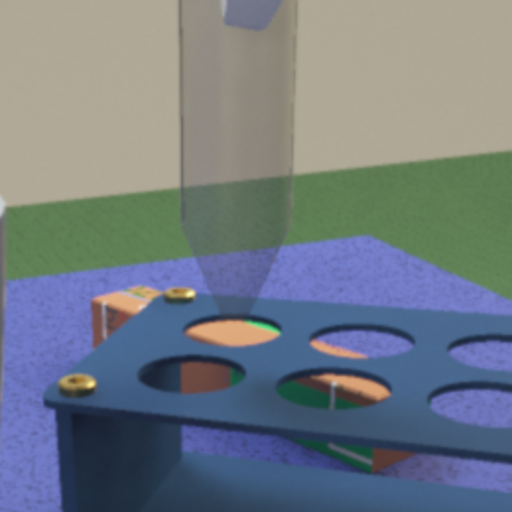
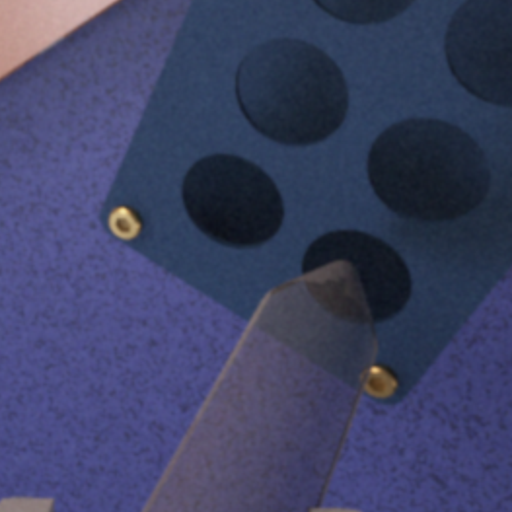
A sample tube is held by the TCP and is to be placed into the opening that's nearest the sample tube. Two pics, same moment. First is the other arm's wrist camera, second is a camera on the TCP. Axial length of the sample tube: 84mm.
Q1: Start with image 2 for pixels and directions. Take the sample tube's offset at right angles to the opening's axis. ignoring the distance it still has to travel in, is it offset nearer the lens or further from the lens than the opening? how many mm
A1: nearer the lens, 7.2 mm
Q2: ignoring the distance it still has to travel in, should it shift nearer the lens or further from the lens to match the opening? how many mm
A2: further from the lens, 7.2 mm
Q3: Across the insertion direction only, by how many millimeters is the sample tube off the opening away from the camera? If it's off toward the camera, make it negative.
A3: -7.2 mm
